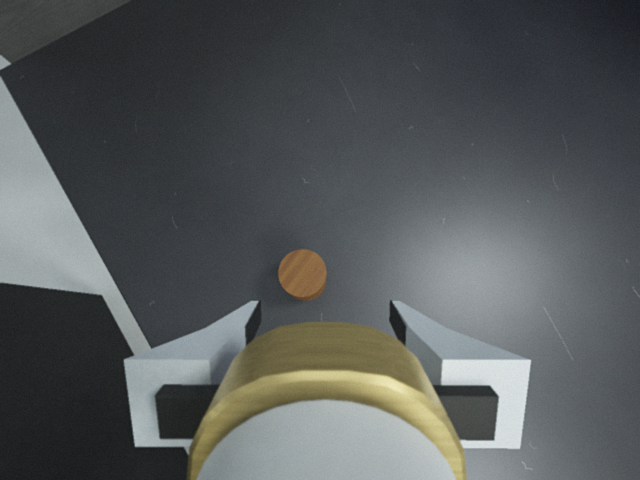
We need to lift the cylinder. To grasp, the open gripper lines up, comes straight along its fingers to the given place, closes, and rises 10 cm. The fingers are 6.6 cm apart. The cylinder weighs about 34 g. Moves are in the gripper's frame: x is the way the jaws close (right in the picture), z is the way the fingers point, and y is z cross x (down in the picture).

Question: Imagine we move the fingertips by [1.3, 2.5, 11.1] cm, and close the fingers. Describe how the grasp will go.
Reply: A finger hits the cylinder on the way in.

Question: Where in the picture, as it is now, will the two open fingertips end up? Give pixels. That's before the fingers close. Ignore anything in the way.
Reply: [302, 286] and [378, 286]

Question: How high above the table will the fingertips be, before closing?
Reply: 2.5 cm

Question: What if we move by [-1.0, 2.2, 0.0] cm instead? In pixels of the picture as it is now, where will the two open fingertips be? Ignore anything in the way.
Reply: [245, 349] and [369, 349]

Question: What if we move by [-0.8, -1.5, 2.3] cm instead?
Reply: [254, 270] and [368, 270]

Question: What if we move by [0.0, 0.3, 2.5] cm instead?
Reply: [269, 298] and [380, 297]

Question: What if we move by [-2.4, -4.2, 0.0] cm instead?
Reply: [209, 230] and [343, 229]

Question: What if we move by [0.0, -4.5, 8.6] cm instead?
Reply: [281, 208] and [368, 208]

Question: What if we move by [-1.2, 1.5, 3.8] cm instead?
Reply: [254, 309] and [357, 309]

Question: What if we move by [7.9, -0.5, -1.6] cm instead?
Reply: [425, 313] and [569, 313]

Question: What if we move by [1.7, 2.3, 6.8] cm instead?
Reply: [303, 302] and [393, 302]
